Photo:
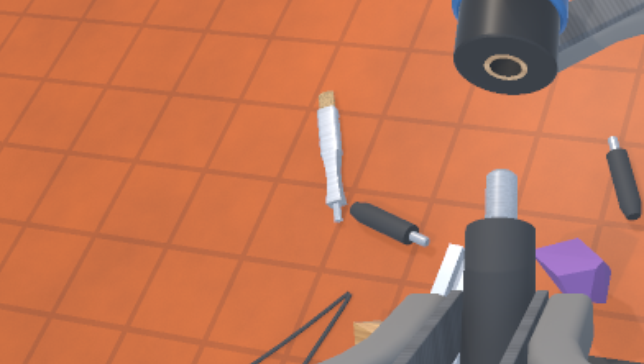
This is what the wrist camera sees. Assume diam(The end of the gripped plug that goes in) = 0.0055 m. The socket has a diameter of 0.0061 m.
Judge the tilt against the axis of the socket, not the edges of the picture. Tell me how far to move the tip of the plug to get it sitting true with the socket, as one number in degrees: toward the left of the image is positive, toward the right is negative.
-3°

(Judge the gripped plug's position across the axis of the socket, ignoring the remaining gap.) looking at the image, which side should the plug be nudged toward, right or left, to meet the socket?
left

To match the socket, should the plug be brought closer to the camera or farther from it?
Farther

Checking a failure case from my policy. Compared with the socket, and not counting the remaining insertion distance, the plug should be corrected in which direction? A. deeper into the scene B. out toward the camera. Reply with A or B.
A
